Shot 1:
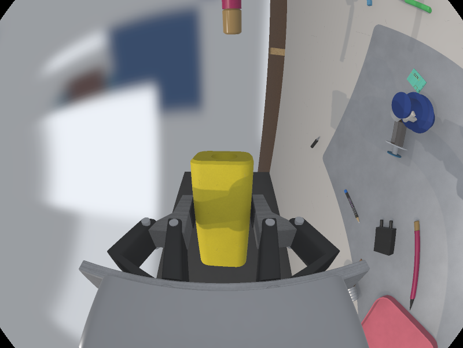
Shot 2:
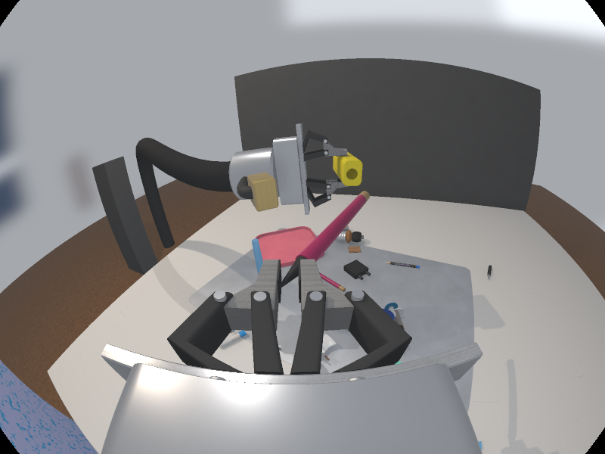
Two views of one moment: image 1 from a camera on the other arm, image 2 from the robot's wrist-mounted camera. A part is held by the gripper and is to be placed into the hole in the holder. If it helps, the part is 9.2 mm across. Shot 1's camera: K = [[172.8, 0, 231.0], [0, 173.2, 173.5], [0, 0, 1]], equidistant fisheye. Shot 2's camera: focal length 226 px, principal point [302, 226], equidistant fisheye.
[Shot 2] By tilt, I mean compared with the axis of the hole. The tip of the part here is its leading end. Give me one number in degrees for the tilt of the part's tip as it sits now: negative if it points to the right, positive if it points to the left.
-31°
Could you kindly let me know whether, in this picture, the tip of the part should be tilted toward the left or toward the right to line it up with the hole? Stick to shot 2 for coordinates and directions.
The tip should be tilted toward the left.
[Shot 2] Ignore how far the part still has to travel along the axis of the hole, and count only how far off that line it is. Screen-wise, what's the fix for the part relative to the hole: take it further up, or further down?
Take it further up on the screen.
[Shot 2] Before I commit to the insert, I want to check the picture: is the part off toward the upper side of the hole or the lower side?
It's off toward the lower side in the picture.
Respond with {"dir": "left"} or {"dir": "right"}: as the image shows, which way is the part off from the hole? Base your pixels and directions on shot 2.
{"dir": "left"}
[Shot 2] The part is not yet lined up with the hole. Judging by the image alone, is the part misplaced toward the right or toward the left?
Toward the left
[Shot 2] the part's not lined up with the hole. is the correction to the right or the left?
to the right
